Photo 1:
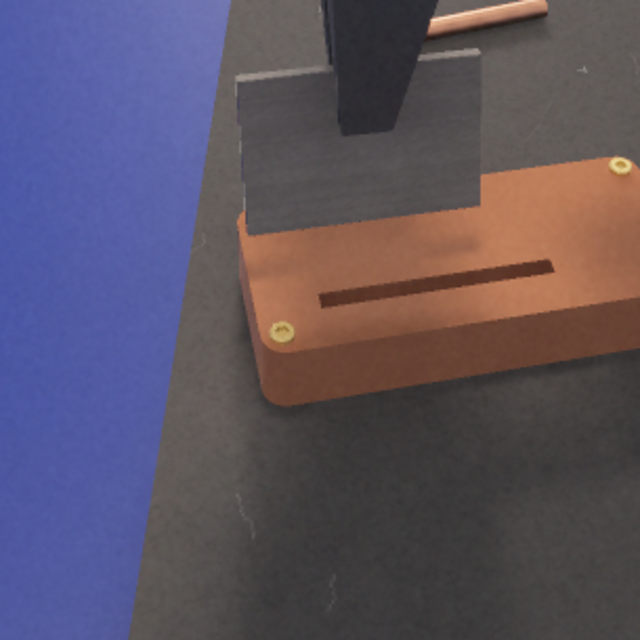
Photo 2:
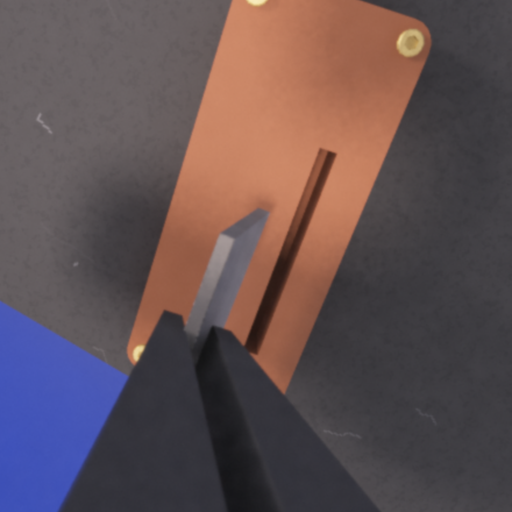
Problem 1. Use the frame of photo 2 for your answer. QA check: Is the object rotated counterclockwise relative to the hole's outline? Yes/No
No
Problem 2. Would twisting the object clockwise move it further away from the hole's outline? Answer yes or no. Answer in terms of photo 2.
Yes
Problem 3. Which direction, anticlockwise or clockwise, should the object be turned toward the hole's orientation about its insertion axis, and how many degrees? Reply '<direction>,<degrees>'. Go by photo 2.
anticlockwise,2
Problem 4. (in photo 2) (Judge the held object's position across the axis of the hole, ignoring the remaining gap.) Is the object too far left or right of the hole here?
left
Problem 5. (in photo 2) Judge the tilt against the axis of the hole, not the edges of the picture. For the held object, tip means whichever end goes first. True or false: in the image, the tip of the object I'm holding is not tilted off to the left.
True
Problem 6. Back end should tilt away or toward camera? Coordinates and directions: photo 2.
away
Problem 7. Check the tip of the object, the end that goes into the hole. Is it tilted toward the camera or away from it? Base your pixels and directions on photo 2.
Away from it
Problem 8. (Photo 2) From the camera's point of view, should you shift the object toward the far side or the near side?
The near side
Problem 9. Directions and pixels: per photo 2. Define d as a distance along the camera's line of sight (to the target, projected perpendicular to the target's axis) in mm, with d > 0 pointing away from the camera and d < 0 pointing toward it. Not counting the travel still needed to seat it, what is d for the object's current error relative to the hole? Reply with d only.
10.8
